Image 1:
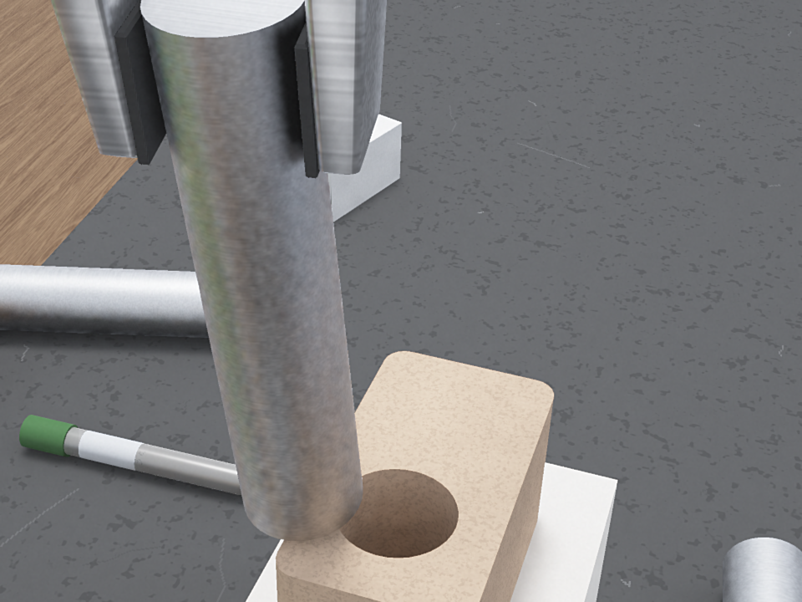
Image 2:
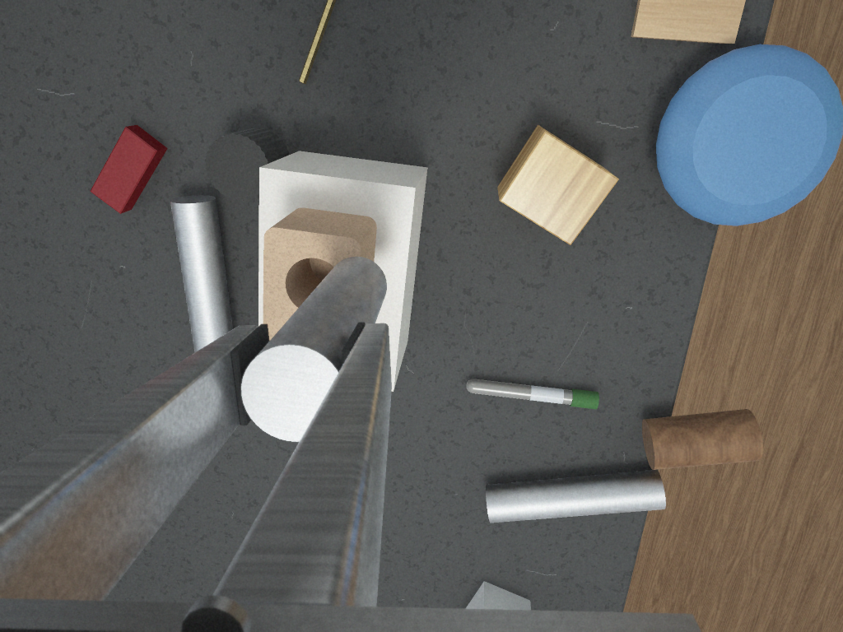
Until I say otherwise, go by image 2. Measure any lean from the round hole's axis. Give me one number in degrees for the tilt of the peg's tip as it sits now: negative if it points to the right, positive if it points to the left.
+4°
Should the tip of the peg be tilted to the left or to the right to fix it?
The tip should be tilted to the right.
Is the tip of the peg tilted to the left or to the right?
The tip is tilted to the left.
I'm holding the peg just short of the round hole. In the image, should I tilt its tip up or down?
Up
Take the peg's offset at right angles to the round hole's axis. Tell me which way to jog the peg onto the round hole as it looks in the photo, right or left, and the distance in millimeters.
Left, 17.0 millimeters
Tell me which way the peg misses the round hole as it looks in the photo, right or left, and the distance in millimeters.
Right, 17.0 millimeters
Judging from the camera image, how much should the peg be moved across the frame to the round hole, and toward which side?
17.0 mm toward the left
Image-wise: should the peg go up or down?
Down
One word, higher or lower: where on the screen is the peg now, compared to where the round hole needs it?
higher
